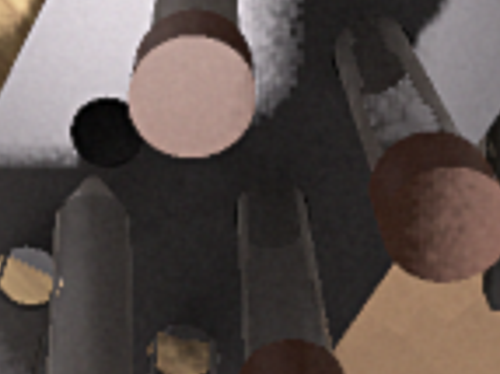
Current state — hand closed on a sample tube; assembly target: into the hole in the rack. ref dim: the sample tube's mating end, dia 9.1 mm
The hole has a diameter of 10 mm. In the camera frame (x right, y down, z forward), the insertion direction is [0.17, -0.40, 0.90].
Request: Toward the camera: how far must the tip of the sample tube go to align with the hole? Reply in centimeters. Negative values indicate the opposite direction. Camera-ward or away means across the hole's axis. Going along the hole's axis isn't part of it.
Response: 0.30
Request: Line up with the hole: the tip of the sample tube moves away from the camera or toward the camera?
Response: toward
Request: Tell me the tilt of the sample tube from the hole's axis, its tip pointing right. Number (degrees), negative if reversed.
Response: -7
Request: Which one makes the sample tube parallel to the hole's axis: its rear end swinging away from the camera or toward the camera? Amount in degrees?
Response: toward, 15 degrees
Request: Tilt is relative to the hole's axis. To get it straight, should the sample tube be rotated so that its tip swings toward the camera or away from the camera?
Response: Away from the camera
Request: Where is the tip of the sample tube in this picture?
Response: (93, 183)
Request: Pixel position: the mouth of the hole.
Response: (107, 132)
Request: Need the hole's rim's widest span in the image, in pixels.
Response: 75 px
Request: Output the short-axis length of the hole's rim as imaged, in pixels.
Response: 70 px
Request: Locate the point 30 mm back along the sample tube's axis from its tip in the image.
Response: (90, 346)
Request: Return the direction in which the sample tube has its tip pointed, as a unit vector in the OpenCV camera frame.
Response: [0.09, -0.64, 0.77]
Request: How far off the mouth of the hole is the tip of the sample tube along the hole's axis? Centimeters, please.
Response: 1.15 cm
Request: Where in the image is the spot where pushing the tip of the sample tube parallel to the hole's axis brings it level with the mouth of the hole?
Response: (100, 153)
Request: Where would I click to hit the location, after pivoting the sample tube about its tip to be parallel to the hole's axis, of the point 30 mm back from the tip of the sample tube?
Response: (69, 282)
